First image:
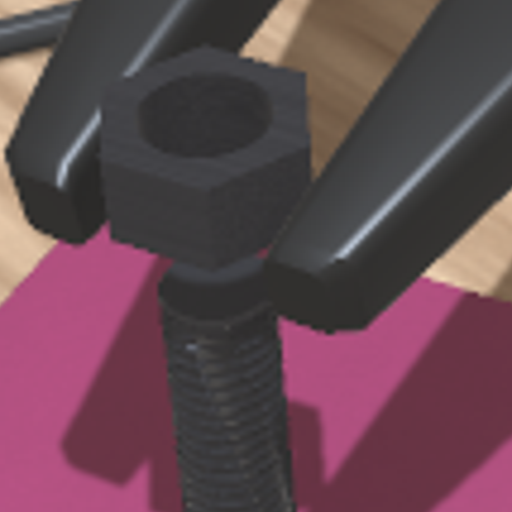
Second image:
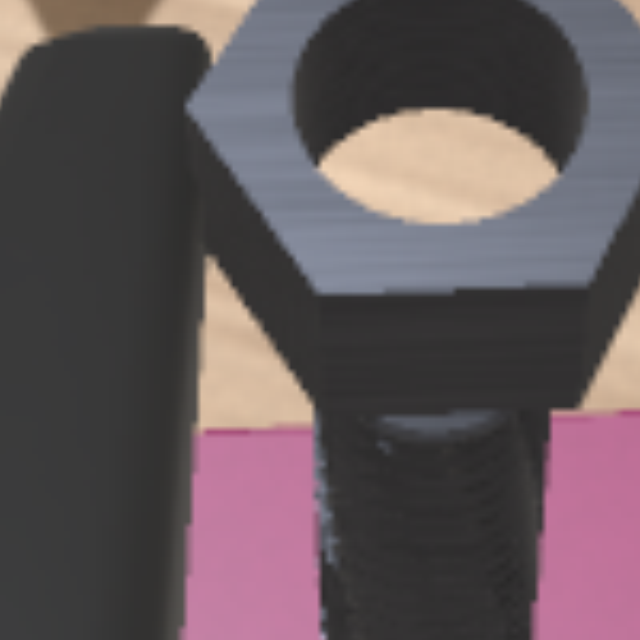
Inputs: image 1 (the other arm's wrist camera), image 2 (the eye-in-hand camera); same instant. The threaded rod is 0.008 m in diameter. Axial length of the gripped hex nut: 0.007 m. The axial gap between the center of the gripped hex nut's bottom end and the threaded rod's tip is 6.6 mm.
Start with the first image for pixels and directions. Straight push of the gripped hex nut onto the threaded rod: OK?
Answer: Not yet. Move the gripped hex nut 1 mm towards the camera. Then slide it straight on.
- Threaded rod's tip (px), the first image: (216, 282)
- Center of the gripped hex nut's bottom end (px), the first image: (213, 199)
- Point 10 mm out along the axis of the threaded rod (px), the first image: (204, 163)
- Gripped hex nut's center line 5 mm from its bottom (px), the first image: (207, 137)
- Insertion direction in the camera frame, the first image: [0.00, 0.79, 0.61]
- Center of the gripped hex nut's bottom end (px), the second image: (437, 227)
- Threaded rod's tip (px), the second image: (433, 327)
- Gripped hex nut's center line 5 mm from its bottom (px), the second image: (438, 131)
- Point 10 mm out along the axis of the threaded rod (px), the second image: (436, 145)
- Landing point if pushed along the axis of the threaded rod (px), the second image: (435, 345)
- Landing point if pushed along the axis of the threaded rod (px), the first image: (221, 277)
